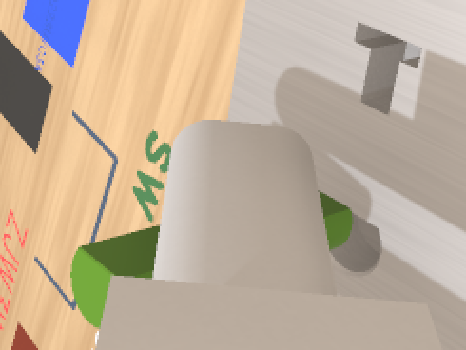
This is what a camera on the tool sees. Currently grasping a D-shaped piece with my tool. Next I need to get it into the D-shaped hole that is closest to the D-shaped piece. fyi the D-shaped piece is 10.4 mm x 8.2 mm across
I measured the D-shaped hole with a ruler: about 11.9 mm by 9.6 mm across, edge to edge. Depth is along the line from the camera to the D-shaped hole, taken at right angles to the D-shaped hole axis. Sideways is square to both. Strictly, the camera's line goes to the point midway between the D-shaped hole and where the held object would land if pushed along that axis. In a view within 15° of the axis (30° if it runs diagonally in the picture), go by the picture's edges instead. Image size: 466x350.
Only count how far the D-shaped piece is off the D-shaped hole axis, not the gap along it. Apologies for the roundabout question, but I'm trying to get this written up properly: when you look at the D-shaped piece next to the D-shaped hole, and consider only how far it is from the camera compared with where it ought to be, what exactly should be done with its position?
Move it farther from the camera

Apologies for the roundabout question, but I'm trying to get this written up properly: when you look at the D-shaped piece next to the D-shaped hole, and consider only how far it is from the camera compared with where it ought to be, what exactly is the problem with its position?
It's too close to the camera

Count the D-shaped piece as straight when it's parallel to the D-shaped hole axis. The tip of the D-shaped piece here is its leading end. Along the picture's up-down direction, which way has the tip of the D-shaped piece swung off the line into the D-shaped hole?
Downward

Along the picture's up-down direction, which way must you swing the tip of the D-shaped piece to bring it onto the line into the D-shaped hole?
Upward

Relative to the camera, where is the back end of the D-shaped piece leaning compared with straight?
Toward the camera

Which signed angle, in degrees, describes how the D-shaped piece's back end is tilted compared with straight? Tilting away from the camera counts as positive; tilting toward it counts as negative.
-2°
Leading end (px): (326, 213)
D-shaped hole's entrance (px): (348, 236)
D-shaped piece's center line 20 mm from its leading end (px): (233, 242)
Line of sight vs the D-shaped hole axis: 44°
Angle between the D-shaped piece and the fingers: 47°
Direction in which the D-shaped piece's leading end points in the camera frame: [0.71, -0.02, 0.71]

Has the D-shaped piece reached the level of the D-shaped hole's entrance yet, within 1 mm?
No
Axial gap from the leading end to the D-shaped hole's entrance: 7.1 mm
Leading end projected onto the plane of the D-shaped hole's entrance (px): (355, 202)
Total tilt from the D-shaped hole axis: 4°
